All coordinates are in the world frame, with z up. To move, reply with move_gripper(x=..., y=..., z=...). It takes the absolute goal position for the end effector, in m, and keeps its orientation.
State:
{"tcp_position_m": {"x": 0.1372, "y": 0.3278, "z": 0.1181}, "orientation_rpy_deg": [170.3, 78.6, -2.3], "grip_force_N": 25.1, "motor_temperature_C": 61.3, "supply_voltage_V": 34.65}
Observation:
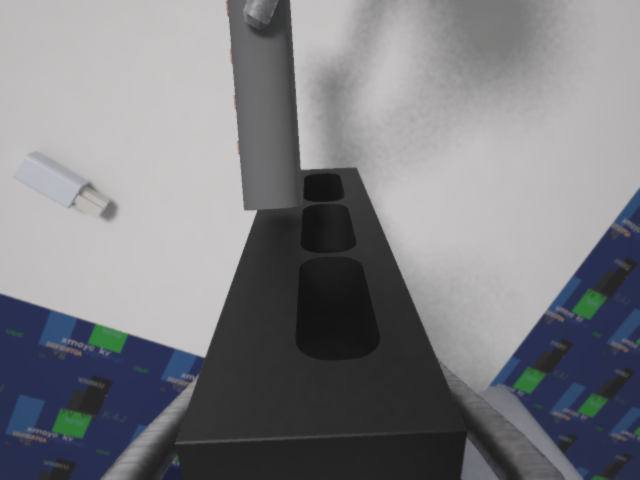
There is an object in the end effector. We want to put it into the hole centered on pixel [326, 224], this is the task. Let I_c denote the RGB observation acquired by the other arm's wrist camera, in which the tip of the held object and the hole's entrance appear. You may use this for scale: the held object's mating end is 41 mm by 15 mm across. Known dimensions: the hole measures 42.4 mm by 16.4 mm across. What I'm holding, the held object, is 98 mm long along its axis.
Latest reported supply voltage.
34.65 V
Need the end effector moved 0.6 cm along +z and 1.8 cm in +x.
move_gripper(x=0.1552, y=0.3278, z=0.1241)
